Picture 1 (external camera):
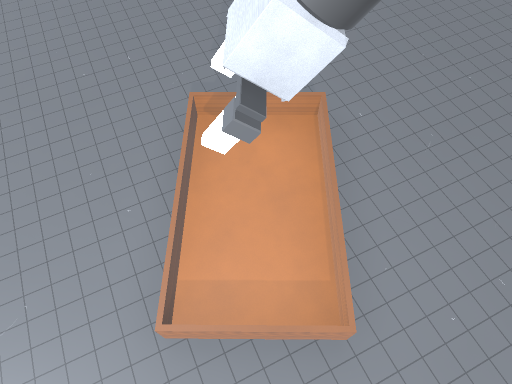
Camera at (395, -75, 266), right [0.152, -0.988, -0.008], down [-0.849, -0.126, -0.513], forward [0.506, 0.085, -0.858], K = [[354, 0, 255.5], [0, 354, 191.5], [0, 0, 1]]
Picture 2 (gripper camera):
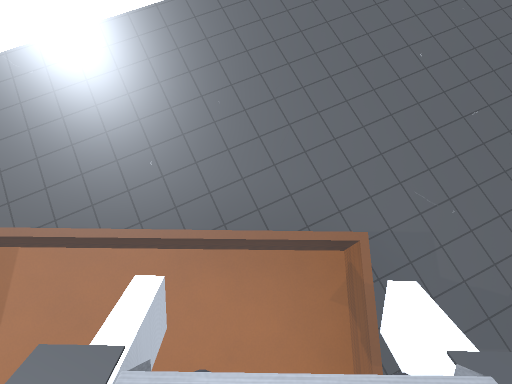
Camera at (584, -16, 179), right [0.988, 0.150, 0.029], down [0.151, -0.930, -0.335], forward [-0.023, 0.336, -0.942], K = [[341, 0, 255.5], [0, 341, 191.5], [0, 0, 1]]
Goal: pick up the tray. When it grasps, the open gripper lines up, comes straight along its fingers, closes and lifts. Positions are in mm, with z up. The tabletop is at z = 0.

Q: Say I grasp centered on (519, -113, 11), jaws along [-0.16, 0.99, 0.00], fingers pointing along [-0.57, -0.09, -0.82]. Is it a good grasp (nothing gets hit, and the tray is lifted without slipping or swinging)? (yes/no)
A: yes
